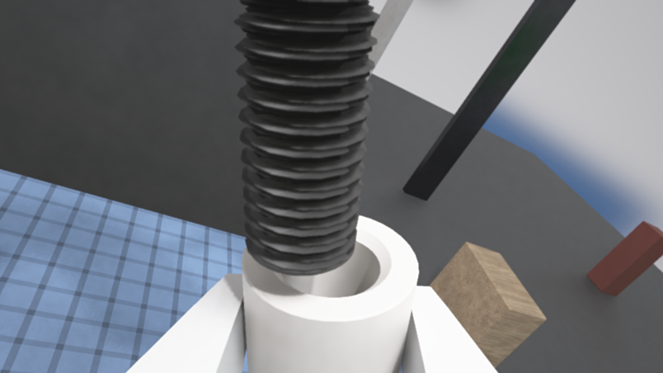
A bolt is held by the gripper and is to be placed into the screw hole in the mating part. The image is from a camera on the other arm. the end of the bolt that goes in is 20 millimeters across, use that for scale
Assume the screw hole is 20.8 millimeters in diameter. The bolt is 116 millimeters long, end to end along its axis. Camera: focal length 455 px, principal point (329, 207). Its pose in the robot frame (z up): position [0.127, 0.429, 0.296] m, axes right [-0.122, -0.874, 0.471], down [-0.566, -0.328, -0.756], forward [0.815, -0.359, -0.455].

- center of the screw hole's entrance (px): (330, 255)
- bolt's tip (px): (301, 243)
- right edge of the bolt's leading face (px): (351, 245)
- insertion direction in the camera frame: [-0.05, 0.86, 0.51]
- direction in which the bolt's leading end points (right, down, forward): [-0.05, 0.86, 0.51]
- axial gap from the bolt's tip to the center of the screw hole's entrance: 8.1 mm
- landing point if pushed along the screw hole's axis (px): (300, 278)
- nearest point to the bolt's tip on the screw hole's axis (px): (332, 222)
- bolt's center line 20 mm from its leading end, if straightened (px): (304, 139)
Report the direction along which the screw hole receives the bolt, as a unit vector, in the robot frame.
[-0.06, -0.42, -0.91]
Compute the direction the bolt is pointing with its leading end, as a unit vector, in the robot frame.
[-0.06, -0.42, -0.91]
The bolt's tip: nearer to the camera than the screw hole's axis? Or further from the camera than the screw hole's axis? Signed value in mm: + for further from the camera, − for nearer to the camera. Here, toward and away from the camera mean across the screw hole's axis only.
-7.5
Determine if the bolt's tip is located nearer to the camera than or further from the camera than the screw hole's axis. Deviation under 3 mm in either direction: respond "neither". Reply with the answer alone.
nearer
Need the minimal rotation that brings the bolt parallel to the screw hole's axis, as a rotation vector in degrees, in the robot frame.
[0, 0, 0]
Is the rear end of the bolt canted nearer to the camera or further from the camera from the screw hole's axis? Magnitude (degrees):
0°
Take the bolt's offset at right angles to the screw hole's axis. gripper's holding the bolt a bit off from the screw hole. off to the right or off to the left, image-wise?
to the left
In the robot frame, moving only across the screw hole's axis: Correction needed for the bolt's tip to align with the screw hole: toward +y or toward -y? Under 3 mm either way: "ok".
-y
